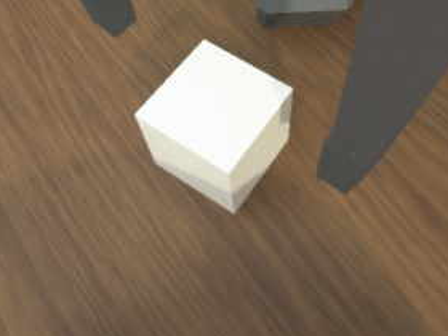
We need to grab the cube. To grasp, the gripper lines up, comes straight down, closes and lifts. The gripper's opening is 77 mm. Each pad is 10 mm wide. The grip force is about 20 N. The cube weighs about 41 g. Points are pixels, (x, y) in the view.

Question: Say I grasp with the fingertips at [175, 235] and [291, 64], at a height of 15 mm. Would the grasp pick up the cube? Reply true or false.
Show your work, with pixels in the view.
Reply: Way in: clear.
The fingers overlap it by 20 mm from their tips.
Width at the pads: 35 mm
Once gripped, the pads press on it head-on.
Weight: about 41 g
Center of mass: [219, 128], 8 mm horizontally from the middle of where it's gripped
The pads can hold that.
Answer: true
